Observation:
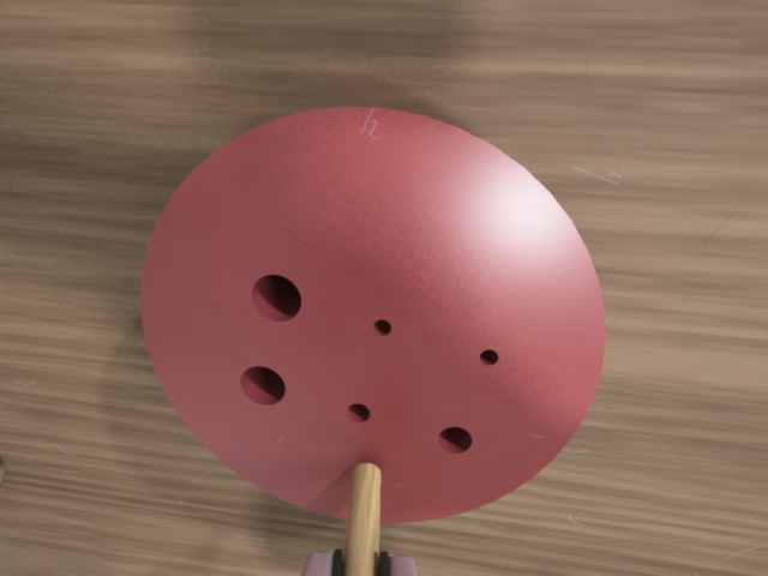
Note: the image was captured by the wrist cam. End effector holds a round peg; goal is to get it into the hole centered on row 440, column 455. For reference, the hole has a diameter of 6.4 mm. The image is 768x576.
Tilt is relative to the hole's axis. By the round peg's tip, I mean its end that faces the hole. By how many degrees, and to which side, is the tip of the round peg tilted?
6.3° to the left
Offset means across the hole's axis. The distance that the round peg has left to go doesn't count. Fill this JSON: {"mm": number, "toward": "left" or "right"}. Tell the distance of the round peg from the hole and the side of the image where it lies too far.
{"mm": 16.7, "toward": "left"}
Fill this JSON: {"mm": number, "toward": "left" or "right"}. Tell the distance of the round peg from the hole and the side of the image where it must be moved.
{"mm": 16.7, "toward": "right"}
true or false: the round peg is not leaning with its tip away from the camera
true
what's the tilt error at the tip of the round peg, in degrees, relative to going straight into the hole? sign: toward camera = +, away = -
+2.5°
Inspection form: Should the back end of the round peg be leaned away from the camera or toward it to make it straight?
The back end should be leaned 2.5° toward the camera.
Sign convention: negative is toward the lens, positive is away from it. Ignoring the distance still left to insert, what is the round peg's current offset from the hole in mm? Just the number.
9.8
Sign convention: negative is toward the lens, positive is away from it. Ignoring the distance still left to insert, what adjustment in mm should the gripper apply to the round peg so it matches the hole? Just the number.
-9.8
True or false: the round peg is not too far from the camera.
False
